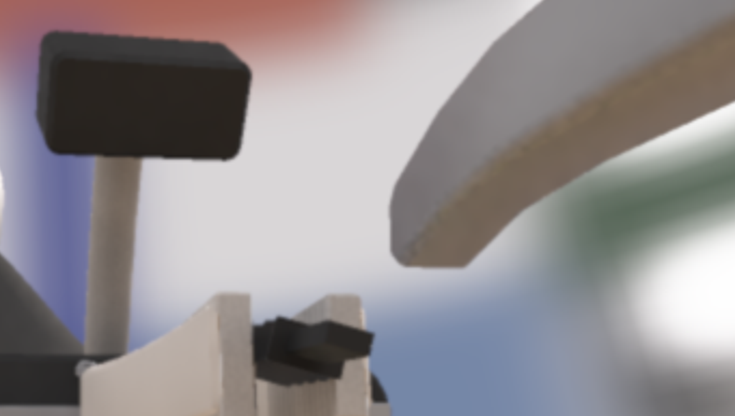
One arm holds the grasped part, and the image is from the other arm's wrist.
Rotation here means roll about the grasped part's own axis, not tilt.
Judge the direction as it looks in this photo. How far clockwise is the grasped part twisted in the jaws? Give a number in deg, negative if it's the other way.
15.1
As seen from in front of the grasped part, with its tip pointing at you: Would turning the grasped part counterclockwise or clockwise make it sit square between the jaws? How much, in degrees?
15.1 degrees counterclockwise
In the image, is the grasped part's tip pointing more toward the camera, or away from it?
Toward
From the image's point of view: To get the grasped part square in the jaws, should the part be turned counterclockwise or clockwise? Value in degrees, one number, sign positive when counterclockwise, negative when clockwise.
15.1
